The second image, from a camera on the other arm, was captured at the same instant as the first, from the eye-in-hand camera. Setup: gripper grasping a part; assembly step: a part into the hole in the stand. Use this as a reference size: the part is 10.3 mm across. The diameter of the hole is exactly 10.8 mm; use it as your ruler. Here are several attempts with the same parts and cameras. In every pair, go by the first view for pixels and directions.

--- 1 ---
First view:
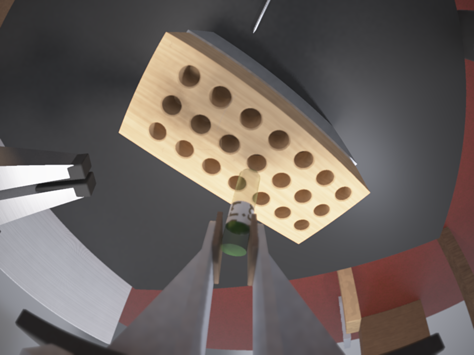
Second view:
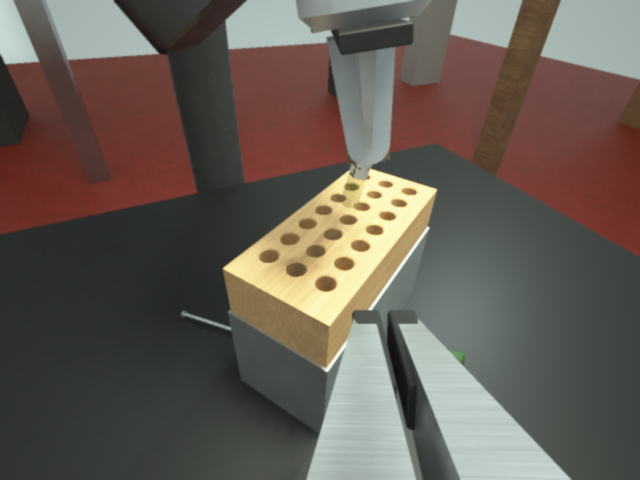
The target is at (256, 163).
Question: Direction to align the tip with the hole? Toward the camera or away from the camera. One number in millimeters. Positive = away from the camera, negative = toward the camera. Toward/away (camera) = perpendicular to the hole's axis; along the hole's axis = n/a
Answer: +0.8

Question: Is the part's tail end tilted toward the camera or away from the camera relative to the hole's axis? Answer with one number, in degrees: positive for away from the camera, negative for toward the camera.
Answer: +10

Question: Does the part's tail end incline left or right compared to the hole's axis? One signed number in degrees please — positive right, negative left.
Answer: -4
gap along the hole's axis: 13.0 mm

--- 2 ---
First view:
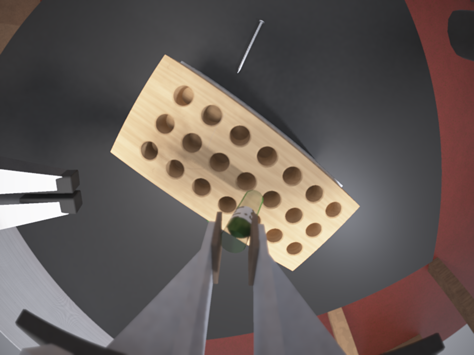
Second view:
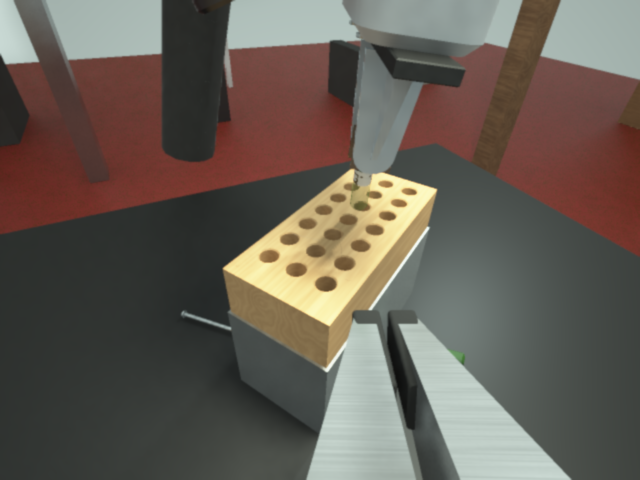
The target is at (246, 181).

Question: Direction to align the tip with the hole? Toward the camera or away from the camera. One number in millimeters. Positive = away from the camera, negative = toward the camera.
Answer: -6.5

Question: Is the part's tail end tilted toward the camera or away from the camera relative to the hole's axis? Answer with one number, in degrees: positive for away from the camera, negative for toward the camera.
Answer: -2

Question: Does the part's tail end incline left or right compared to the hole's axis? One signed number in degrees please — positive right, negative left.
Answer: -13
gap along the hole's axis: 7.7 mm

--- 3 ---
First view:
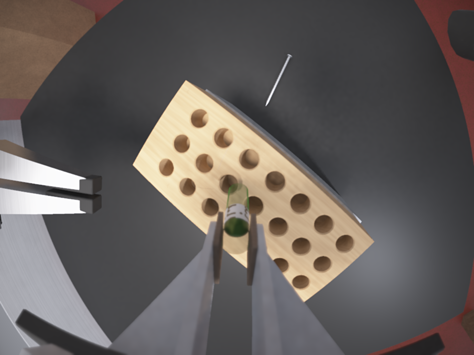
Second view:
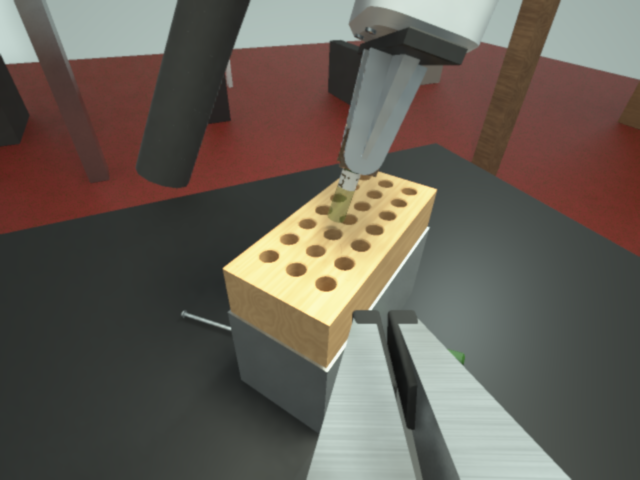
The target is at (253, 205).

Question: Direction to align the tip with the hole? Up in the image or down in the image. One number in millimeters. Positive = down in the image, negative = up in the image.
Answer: +9.1

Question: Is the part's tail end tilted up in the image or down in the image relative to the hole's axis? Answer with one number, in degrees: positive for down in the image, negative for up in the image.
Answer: +17

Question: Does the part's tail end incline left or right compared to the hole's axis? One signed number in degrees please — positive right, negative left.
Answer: +11
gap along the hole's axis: 5.3 mm

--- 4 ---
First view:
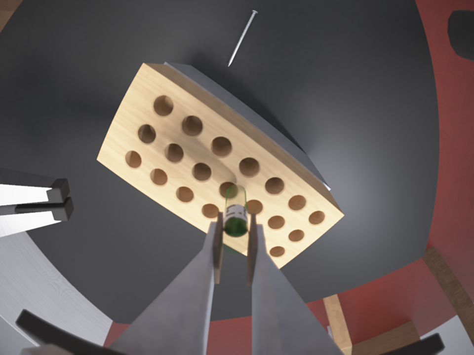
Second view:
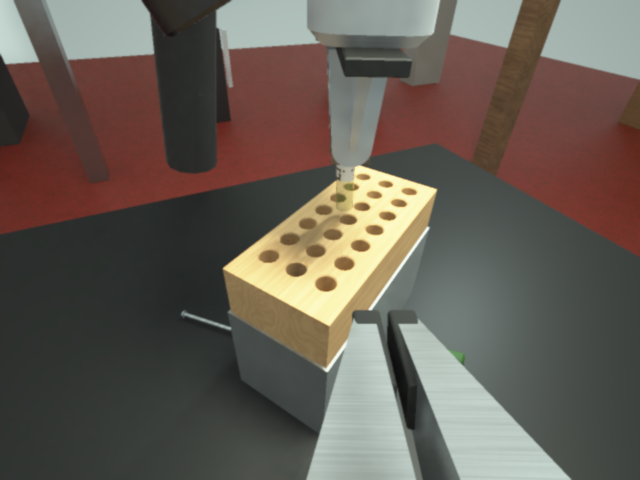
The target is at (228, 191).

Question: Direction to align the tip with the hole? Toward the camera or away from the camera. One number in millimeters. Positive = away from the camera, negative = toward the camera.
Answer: +2.7

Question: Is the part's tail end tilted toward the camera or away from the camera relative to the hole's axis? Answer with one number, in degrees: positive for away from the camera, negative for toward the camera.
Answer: -2

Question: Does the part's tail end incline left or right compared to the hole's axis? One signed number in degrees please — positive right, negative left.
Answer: +2
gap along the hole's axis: 5.5 mm
